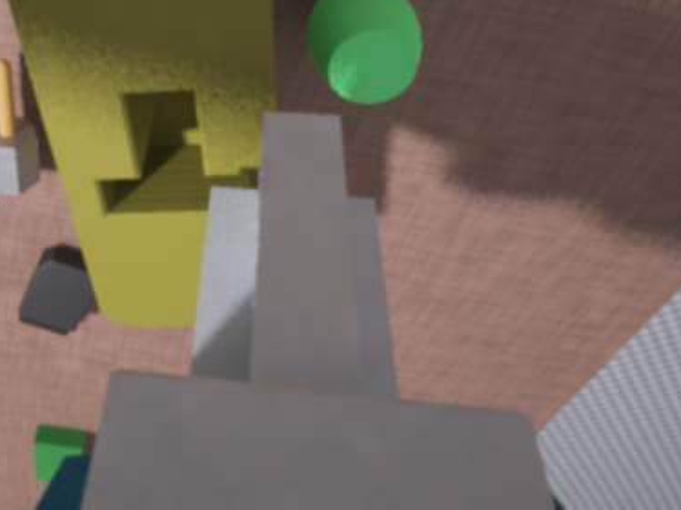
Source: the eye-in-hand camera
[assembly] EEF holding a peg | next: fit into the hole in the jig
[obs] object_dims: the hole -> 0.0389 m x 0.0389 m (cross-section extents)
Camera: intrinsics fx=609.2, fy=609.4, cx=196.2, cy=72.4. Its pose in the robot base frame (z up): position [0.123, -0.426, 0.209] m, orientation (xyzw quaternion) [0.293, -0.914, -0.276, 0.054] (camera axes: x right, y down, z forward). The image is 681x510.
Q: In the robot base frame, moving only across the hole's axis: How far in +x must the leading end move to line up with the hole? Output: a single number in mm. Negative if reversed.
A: 20.1
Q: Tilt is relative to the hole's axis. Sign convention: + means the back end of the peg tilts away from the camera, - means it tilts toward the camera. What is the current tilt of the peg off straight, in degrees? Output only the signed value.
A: +9.9
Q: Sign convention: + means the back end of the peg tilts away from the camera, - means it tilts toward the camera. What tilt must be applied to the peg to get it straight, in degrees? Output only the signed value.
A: -9.9
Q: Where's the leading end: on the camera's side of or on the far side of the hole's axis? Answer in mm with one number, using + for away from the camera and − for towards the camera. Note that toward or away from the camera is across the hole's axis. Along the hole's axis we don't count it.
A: -7.5
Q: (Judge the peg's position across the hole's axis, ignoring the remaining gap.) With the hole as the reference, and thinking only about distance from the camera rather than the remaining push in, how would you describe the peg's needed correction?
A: Further from the camera
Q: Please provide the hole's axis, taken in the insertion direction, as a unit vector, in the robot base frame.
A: [0.00, 0.00, -1.00]
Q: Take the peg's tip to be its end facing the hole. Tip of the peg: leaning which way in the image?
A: Right
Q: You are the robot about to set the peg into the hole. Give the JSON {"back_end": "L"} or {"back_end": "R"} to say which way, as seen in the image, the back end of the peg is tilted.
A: {"back_end": "L"}
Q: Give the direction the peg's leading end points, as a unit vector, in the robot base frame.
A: [0.06, -0.17, -0.98]
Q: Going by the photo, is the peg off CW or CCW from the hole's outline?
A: It's off 5.3° CW.
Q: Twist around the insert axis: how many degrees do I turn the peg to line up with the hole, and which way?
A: 5.3°, counterclockwise
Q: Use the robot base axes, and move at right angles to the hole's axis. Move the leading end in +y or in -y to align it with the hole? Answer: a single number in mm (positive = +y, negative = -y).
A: 23.1
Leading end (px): x=294, y=171
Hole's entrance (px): x=168, y=158
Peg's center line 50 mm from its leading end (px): x=296, y=413
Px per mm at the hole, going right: 4.0
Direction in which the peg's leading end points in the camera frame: [0.11, -0.67, 0.73]
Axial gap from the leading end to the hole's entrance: 11.6 mm
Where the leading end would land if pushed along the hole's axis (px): x=291, y=139
